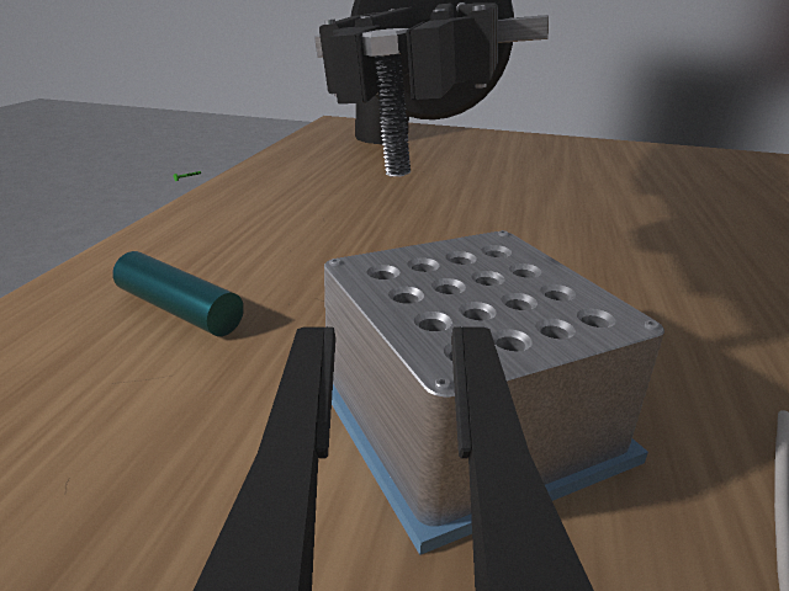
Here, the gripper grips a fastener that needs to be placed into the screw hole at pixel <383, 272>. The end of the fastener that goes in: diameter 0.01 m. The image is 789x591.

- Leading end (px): (398, 173)
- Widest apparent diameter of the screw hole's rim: 24 px
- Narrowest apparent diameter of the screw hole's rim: 11 px
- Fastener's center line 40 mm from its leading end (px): (388, 61)
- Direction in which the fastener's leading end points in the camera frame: [0.09, 0.87, 0.48]
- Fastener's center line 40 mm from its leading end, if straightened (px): (402, 61)
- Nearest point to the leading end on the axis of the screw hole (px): (385, 168)
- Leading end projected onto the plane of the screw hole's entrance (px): (394, 278)

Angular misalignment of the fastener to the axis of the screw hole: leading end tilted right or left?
Right

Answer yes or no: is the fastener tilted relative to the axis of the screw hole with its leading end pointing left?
No

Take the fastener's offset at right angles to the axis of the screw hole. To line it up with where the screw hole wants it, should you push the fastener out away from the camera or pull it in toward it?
Push out

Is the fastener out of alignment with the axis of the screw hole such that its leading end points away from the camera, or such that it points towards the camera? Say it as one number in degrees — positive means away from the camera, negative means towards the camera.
0
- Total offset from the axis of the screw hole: 8 mm
